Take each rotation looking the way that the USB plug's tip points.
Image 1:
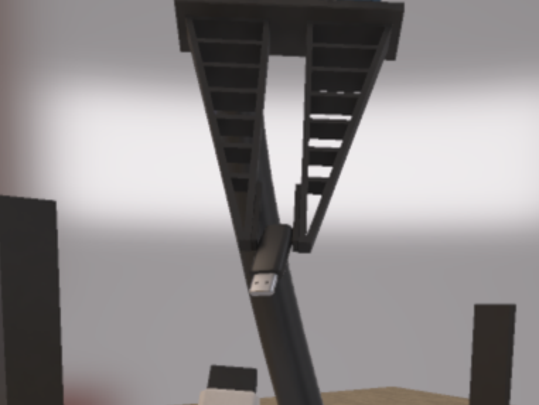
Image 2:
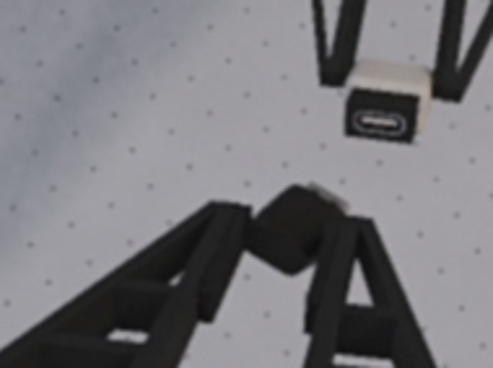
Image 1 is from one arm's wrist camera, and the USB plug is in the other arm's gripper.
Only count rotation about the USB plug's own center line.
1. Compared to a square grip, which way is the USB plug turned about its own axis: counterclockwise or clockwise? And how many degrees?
22° clockwise

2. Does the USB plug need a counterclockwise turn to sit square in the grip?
Yes

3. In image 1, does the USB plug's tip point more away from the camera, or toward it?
Toward
